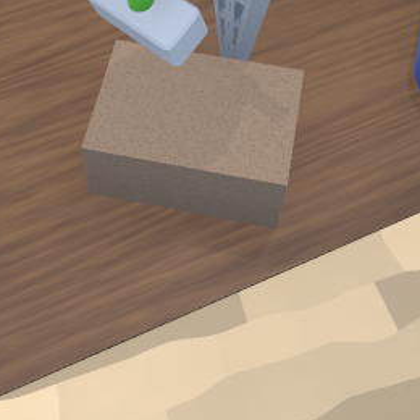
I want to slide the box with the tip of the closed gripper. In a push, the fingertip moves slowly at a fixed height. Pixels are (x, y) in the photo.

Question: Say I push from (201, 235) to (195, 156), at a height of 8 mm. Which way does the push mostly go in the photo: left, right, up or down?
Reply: up

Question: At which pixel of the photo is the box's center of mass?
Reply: (195, 132)

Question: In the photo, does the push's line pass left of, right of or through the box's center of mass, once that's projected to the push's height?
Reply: Through it

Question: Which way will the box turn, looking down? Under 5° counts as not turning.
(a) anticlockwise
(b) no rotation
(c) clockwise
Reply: b
